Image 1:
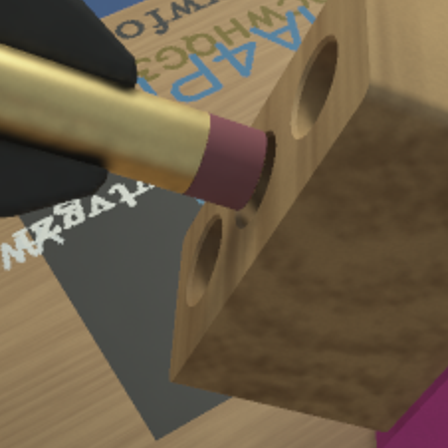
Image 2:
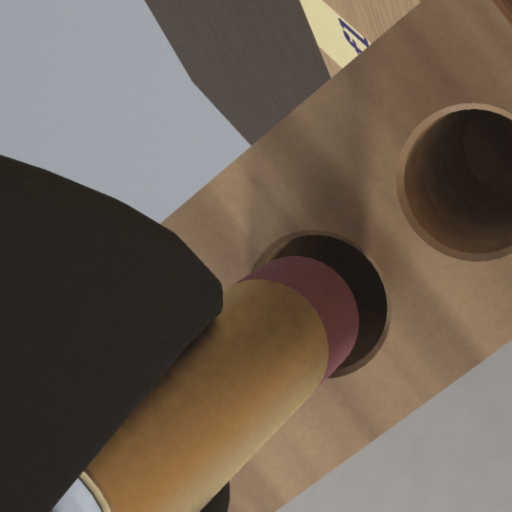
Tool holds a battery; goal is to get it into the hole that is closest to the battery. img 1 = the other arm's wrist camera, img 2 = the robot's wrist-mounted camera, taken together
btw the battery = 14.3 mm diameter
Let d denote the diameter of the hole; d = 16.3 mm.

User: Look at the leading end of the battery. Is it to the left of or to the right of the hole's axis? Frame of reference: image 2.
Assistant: Left
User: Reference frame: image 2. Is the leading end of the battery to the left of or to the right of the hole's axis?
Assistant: Left
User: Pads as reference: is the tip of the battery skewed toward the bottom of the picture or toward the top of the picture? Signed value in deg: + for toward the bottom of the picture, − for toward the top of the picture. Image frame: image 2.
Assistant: 0.0
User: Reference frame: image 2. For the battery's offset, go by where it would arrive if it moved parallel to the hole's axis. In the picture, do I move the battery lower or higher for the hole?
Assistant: Move it higher in the picture.
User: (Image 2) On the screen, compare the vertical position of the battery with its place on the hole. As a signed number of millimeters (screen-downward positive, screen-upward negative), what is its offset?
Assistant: +1.0 mm
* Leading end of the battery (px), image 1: (251, 171)
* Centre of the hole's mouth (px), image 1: (255, 179)
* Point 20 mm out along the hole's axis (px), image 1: (143, 144)
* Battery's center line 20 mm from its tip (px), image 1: (139, 135)
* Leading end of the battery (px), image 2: (300, 315)
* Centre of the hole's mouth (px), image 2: (317, 305)
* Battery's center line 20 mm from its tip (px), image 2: (223, 378)
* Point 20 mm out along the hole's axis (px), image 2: (244, 364)
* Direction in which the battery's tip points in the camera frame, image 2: [0.19, -0.13, 0.97]
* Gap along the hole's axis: 1.4 mm
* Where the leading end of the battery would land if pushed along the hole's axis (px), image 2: (304, 312)
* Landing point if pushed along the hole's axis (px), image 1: (259, 173)
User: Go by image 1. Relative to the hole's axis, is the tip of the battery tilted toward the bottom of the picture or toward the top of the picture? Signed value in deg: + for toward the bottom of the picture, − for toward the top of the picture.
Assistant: 0.0
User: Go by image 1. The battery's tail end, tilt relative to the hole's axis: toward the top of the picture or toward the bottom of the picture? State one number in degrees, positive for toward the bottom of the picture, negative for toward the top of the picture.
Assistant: 0.0
